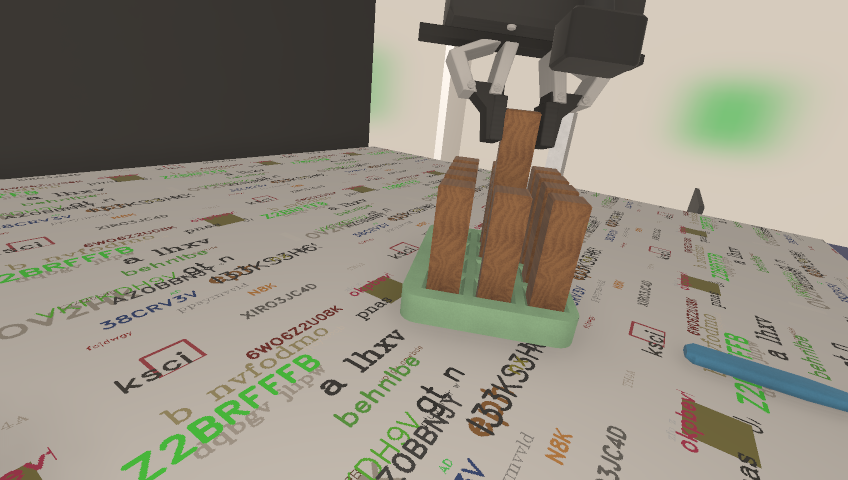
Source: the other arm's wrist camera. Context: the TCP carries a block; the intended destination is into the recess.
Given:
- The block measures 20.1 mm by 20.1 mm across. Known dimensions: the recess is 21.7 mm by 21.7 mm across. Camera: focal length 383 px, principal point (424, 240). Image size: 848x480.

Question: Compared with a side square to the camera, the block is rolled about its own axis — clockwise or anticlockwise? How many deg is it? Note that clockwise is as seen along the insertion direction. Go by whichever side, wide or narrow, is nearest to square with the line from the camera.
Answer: 5° anticlockwise
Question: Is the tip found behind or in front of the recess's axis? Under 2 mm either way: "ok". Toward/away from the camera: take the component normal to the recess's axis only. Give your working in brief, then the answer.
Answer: Tip at (500, 230), recess at (493, 269)
Gap along the axis ≈ 28.8 mm
Pushed straight in, it lands at (492, 269)
Its miss has a component of 0.3 px toward the viewer
Scale that way ≈ 0.58 px/mm
Offset = 0.3 / 0.58 = 0.5 mm
So: ok
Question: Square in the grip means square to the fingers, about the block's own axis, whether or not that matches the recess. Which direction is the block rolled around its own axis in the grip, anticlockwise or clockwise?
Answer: Clockwise
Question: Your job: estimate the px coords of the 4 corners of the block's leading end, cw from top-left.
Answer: (486, 224), (513, 228), (514, 237), (486, 233)
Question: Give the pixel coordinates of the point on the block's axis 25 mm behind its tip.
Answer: (506, 194)
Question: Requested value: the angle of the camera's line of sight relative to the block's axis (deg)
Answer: 72
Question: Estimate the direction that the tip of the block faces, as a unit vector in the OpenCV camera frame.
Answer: [-0.10, 0.93, 0.36]
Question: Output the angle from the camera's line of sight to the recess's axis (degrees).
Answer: 66
